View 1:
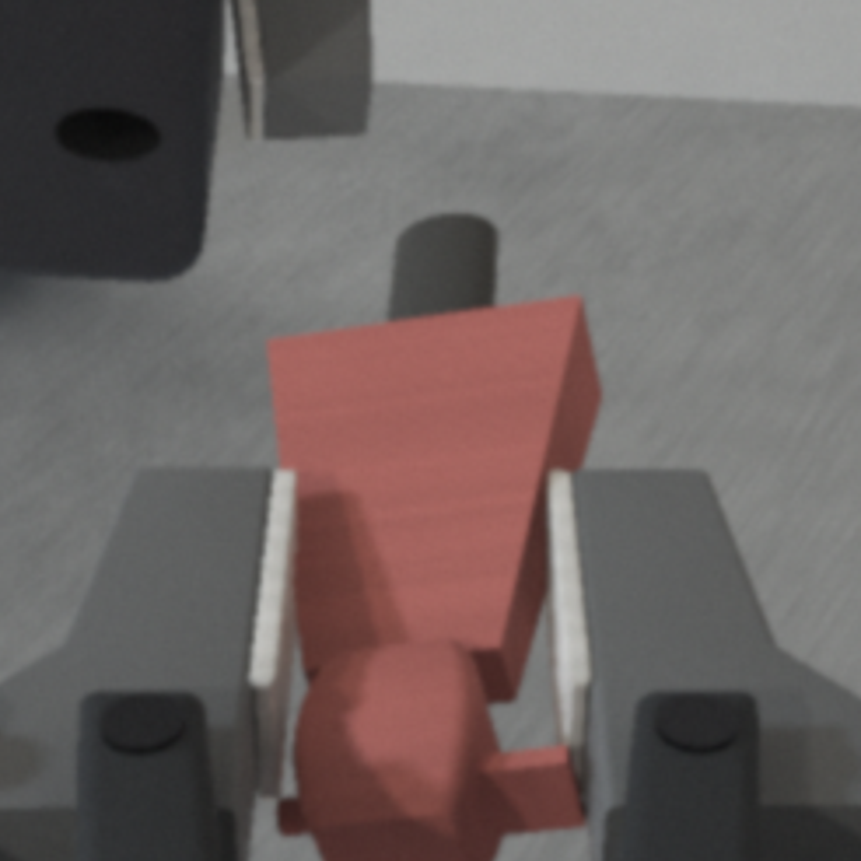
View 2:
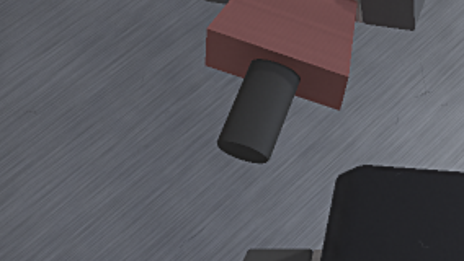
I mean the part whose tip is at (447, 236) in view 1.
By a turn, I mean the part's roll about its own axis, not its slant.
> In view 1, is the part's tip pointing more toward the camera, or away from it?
away

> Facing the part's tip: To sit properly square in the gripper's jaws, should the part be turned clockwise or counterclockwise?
counterclockwise

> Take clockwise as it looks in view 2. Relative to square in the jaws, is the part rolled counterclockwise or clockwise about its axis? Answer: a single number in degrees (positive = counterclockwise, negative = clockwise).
-13

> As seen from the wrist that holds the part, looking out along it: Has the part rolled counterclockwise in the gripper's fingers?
yes
